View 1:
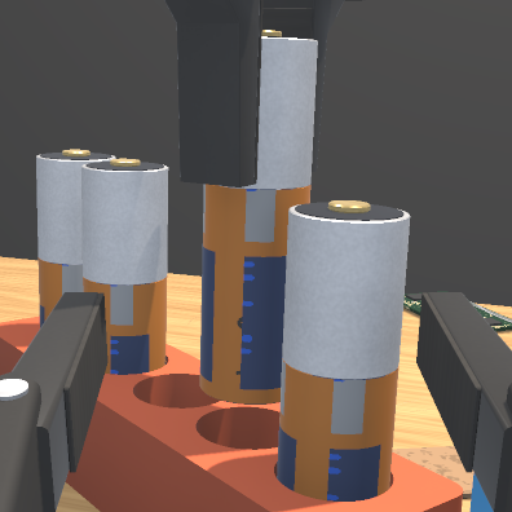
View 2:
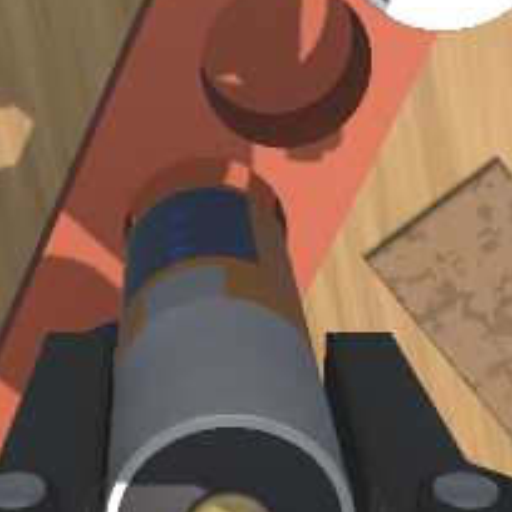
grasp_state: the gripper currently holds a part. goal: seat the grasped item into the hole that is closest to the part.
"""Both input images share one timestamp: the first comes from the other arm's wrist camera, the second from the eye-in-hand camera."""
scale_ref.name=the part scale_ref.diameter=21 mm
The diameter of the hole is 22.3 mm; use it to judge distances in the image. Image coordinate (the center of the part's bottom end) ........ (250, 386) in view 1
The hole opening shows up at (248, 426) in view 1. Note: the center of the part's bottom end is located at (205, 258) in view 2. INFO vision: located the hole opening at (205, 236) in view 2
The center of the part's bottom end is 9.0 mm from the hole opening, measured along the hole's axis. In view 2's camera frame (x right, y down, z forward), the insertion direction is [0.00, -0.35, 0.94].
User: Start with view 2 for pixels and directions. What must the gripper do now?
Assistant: It's lined up and straight, so guide it straight in.
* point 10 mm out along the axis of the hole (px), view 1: (250, 381)
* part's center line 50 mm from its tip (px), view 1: (258, 144)
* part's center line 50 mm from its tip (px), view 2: (220, 425)
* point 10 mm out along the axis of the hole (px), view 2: (207, 260)
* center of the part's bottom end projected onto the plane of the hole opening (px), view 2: (203, 236)
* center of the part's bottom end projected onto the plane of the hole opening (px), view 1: (248, 427)
